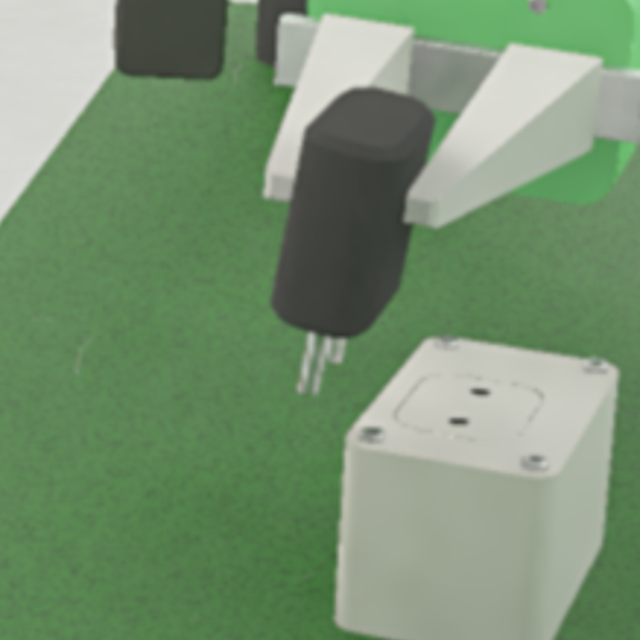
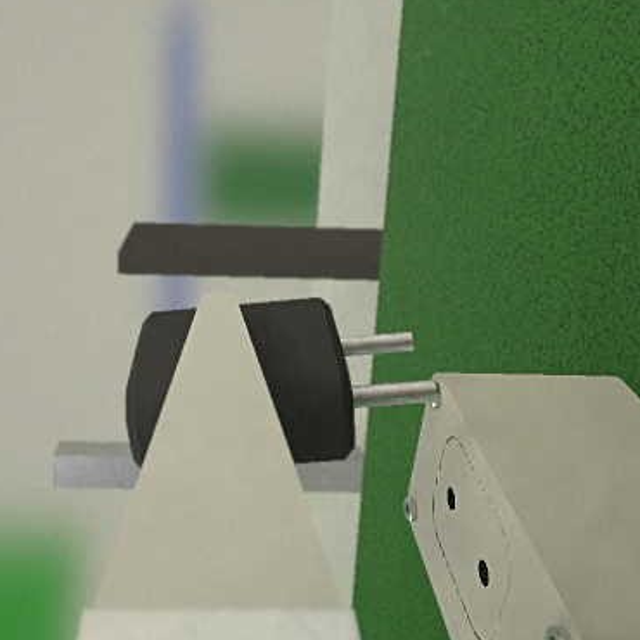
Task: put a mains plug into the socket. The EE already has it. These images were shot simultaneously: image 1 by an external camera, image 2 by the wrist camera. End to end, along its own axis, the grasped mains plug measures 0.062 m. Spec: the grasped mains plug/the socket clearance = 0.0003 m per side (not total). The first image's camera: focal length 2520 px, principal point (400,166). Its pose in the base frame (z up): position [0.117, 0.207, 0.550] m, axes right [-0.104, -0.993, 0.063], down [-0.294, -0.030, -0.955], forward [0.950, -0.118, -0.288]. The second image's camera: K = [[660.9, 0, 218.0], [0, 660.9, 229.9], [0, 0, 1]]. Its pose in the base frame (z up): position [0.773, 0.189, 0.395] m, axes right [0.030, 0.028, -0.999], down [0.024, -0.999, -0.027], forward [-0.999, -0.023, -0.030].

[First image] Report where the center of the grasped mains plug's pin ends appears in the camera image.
(319,376)
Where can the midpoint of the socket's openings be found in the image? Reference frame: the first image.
(469,406)
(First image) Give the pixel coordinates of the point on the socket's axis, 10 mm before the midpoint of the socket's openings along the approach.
(472,364)
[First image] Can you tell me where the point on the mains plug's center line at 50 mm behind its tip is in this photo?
(362,168)
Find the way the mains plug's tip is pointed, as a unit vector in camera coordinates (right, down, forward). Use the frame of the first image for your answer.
[-0.19, 0.92, 0.35]
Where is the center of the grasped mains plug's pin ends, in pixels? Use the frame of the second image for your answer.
(424,364)
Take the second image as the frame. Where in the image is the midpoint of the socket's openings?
(466,533)
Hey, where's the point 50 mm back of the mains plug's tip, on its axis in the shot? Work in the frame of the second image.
(195,382)
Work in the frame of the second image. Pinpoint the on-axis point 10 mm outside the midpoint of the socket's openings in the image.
(419,532)
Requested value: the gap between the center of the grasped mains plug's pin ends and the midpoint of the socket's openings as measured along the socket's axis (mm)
8.5 mm
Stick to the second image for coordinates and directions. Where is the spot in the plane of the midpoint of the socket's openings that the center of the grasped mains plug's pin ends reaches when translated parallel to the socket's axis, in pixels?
(463,365)
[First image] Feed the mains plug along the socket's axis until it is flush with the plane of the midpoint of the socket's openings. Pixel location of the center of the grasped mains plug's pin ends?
(317,412)
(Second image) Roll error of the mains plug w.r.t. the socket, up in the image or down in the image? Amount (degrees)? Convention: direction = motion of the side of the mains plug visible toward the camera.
Up, 2 degrees
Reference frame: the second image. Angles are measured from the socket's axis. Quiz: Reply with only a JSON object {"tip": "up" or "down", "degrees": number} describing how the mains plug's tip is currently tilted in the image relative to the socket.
{"tip": "up", "degrees": 5}
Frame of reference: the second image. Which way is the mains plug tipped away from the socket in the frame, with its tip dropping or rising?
rising
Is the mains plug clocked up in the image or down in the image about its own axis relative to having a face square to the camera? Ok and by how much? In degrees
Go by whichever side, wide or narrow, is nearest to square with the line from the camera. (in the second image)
Down, 34 degrees
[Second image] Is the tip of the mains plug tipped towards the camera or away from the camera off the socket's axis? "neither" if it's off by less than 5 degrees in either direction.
Towards
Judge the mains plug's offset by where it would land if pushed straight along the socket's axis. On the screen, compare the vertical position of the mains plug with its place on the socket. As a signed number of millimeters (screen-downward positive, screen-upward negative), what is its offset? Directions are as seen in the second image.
-34.3 mm
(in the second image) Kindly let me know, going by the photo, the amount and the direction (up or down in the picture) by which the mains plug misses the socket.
Up, 34.3 mm
